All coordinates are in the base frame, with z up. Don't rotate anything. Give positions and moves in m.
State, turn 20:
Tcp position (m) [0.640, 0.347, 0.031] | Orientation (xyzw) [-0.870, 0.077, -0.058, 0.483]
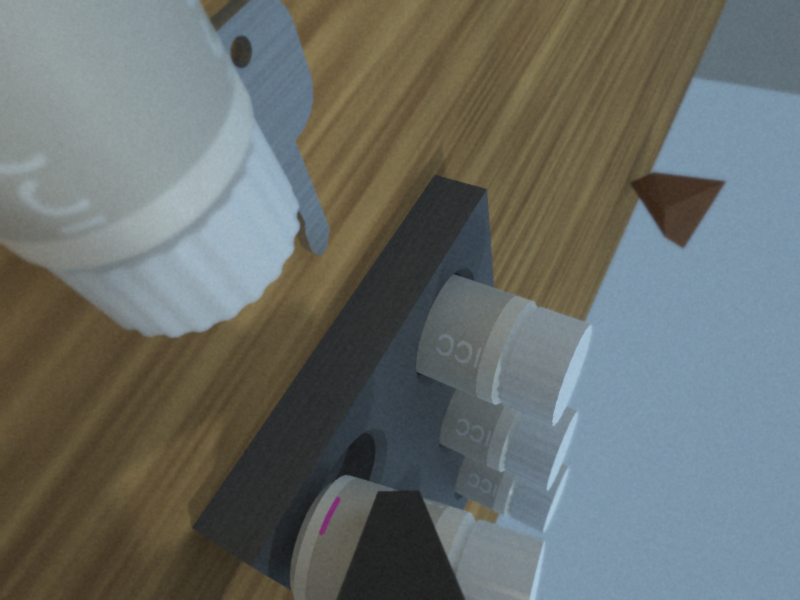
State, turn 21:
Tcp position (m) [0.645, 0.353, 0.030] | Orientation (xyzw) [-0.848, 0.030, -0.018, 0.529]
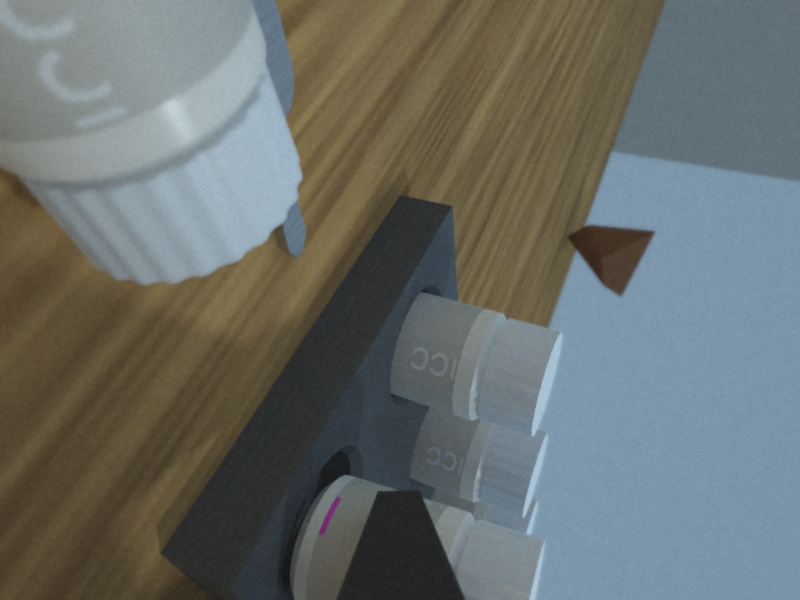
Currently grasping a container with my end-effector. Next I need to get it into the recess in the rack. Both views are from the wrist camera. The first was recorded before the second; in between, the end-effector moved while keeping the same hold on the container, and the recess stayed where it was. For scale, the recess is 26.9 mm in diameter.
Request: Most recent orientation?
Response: [-0.848, 0.030, -0.018, 0.529]
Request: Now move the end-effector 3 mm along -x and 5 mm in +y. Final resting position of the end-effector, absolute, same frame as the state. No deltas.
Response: [0.642, 0.358, 0.030]
